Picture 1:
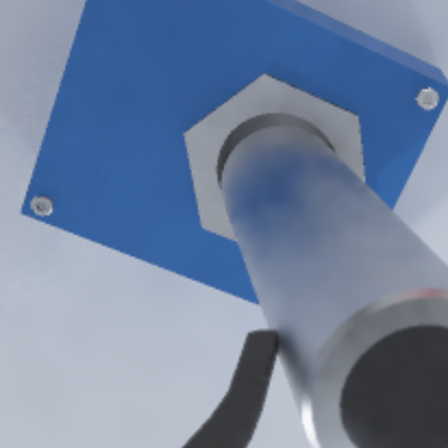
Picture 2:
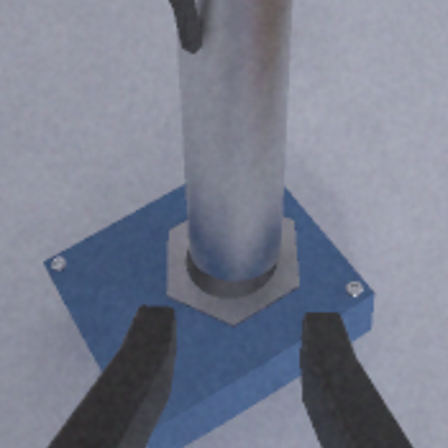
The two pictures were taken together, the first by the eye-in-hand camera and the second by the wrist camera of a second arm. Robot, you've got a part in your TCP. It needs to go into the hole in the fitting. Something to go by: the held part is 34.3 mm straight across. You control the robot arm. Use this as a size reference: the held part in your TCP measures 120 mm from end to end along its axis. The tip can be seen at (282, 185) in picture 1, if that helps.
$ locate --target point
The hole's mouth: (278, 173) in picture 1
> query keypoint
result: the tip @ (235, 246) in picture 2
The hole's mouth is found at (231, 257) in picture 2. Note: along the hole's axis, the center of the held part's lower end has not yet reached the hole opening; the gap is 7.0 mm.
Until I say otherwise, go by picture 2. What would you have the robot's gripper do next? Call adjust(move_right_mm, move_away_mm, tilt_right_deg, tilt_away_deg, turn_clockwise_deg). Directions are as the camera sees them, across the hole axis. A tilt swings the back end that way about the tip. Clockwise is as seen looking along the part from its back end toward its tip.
adjust(-2.1, -0.1, -8, -11, 0)
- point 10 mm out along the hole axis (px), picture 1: (275, 184)
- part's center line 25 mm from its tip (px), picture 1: (298, 211)
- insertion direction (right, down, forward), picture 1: [-0.05, -0.39, 0.92]
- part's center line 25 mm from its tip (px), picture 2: (234, 197)
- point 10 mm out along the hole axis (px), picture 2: (228, 243)
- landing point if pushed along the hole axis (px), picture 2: (237, 256)
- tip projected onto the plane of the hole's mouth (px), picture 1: (284, 178)
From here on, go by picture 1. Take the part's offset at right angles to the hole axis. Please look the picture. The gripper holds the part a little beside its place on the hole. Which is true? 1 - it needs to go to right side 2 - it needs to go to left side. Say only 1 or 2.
2
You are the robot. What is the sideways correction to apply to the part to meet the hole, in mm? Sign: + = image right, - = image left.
-2 mm
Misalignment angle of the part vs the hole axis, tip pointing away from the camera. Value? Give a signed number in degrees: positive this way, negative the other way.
5.7
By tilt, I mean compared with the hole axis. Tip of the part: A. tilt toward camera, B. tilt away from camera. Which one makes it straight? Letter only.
A
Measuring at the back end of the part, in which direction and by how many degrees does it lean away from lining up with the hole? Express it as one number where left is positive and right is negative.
-12.7°
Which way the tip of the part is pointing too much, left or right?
It points too much to the left.
